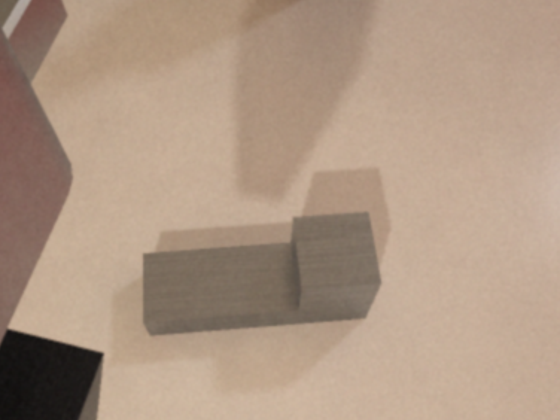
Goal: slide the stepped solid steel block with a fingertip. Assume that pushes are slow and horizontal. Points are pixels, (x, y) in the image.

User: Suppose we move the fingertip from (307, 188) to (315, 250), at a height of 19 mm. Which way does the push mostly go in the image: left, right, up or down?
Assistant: down

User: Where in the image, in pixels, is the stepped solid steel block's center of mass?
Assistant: (277, 279)

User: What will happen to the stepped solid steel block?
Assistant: It slides, and turns clockwise by about 20° (seen from above).
